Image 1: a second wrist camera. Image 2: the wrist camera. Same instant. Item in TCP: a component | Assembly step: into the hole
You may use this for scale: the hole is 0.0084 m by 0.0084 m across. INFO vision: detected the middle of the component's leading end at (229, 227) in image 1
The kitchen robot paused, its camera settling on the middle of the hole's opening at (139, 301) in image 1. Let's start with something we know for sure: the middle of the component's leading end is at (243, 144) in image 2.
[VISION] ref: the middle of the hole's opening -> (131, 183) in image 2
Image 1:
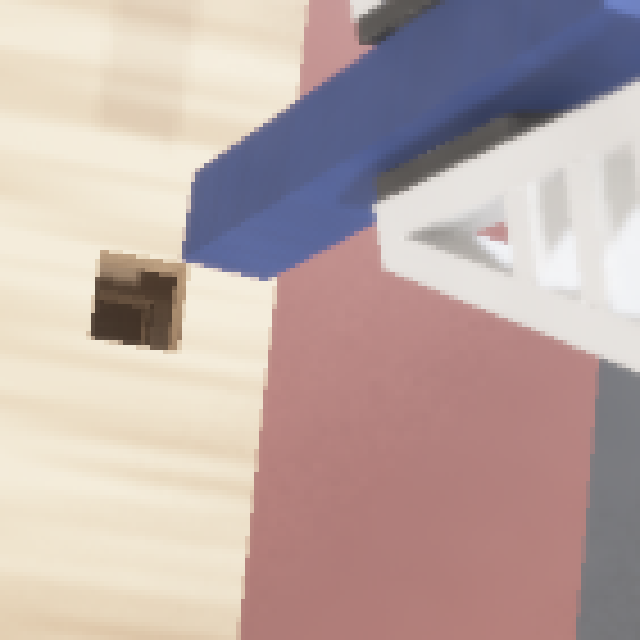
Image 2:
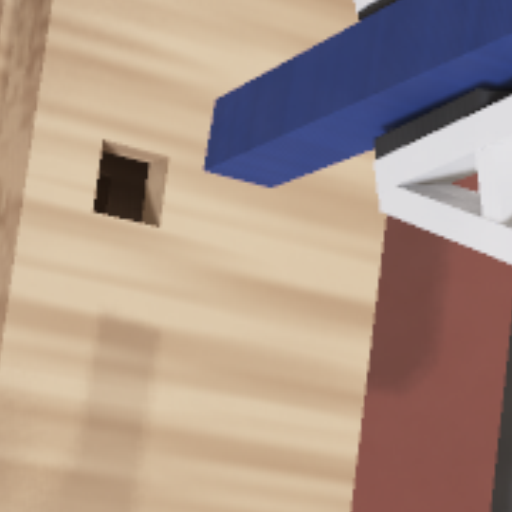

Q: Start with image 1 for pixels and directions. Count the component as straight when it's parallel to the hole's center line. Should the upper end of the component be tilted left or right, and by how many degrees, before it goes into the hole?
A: Left, 8 degrees

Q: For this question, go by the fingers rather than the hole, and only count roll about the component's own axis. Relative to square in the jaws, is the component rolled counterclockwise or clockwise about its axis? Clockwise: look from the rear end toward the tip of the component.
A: Clockwise

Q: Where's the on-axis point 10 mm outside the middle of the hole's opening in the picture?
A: (161, 277)

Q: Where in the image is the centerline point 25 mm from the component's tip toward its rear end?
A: (360, 147)

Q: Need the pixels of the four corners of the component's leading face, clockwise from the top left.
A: (193, 172), (278, 194), (265, 282), (179, 261)

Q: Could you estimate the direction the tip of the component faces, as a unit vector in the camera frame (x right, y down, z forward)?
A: [-0.42, 0.13, 0.90]

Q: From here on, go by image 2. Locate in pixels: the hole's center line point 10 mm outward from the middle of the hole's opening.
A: (170, 172)

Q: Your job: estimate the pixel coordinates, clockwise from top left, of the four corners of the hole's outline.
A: (103, 139), (169, 156), (159, 227), (92, 211)

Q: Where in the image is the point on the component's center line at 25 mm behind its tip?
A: (344, 97)

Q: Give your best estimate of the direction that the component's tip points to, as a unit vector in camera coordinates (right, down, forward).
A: [-0.42, 0.05, 0.91]

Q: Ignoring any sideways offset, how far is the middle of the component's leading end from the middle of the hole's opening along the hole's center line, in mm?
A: 29.3 mm

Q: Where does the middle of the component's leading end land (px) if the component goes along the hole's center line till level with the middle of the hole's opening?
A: (120, 181)

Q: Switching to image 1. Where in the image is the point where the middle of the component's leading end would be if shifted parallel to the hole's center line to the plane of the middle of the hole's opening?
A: (154, 302)

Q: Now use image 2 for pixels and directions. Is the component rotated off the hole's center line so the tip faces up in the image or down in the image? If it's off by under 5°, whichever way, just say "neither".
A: neither
